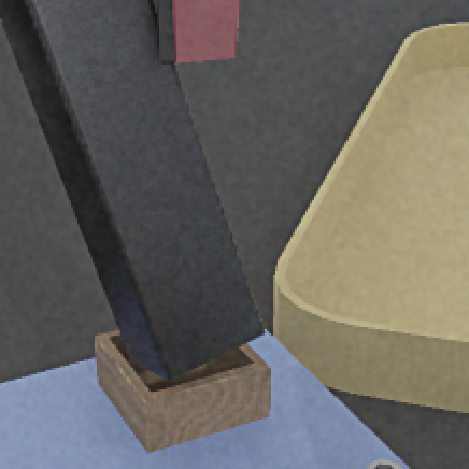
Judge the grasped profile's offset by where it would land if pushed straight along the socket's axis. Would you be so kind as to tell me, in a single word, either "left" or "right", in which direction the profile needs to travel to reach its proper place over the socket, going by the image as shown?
left
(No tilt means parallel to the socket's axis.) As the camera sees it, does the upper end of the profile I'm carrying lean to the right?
No
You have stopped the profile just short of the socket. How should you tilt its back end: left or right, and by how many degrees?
Right, 17°
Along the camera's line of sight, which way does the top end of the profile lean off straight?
Away from the camera
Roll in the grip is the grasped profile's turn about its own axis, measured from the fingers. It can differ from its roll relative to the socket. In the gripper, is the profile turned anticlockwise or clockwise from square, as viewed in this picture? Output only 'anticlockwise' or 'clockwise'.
anticlockwise
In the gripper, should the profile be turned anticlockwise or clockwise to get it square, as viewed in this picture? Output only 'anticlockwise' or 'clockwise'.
clockwise
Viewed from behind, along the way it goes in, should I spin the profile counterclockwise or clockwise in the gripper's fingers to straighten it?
clockwise
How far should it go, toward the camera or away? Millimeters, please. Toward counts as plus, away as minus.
-6.4 mm
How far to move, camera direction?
6.4 mm away from the camera.
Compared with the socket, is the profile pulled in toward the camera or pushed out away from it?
Pulled in
